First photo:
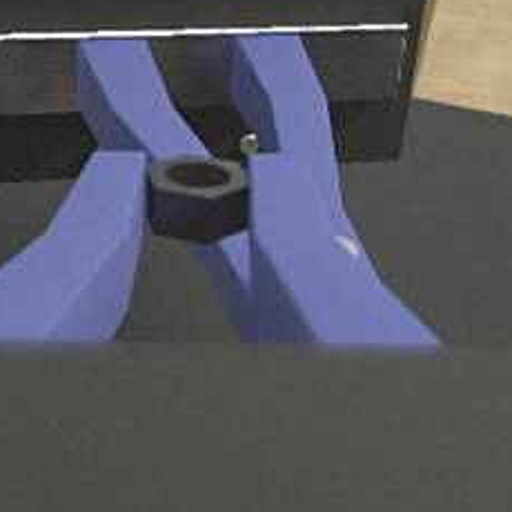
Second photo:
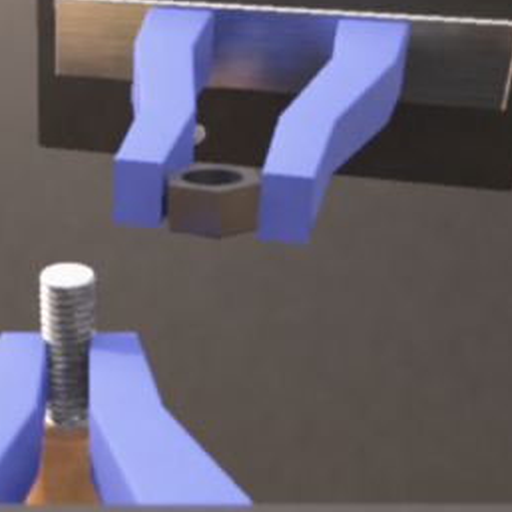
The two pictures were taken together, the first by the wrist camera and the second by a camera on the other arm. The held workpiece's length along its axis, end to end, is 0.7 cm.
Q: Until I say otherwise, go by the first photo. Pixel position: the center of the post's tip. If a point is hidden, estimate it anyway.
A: (330, 245)
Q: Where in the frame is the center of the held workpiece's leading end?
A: (195, 221)
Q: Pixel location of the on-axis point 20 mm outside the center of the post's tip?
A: (338, 111)
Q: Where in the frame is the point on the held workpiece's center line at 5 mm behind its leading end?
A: (197, 187)
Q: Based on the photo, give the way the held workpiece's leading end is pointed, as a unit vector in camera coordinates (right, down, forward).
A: [-0.07, 0.94, 0.33]
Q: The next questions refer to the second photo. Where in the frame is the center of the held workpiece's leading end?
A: (211, 222)
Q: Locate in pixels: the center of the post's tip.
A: (67, 274)
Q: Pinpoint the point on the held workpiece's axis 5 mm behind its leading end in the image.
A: (212, 189)
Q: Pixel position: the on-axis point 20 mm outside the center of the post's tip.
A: (66, 138)
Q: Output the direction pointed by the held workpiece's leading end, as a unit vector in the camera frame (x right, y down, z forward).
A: [0.03, 0.93, 0.37]
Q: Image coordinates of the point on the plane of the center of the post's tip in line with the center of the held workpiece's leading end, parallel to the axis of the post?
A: (209, 264)
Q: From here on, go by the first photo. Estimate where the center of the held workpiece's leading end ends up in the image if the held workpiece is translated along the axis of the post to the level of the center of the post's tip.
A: (193, 266)
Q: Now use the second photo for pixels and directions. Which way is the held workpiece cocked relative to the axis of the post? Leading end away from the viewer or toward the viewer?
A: Toward
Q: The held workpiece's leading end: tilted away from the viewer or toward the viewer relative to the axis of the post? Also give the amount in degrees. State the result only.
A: Toward, 3°
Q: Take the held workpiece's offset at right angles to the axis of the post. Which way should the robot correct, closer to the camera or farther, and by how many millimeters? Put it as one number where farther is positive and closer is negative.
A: -4.4 mm
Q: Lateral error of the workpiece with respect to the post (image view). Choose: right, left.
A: Right
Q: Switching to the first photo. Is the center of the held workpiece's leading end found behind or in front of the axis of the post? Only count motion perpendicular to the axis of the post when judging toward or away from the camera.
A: In front
